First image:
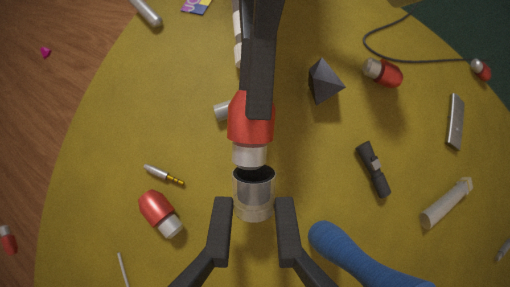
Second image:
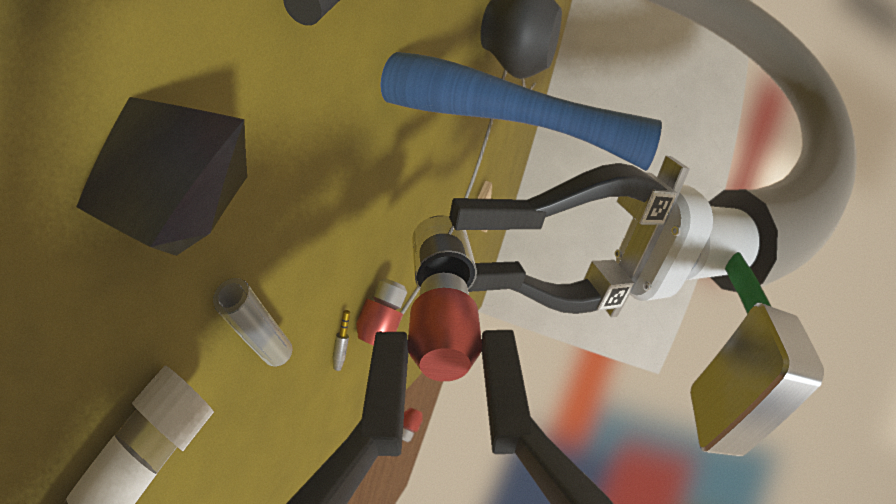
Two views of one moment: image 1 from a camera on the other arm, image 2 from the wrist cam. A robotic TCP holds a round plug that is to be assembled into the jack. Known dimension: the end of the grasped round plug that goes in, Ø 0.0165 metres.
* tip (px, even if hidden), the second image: (443, 287)
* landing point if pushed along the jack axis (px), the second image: (442, 281)
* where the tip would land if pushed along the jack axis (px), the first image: (248, 171)
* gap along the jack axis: 3 mm
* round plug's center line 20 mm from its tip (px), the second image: (444, 327)
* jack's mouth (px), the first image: (253, 172)

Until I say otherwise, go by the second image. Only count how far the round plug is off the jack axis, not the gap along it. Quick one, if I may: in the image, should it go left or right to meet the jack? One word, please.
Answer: right

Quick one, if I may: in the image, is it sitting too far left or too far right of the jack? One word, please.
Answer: left
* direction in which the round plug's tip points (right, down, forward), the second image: [-0.02, -0.53, 0.84]
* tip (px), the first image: (248, 165)

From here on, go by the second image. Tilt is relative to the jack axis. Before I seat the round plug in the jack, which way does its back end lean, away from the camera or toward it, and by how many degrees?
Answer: Toward the camera, by 5 degrees.

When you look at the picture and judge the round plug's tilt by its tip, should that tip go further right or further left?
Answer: The tip should go further left.
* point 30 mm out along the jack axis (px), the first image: (254, 112)
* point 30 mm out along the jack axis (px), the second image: (457, 340)
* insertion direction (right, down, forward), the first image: [-0.01, 0.93, 0.37]

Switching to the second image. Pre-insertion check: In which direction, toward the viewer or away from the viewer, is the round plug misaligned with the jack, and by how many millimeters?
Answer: Away from the viewer, 2 mm
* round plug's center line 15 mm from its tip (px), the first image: (250, 135)
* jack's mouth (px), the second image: (446, 275)
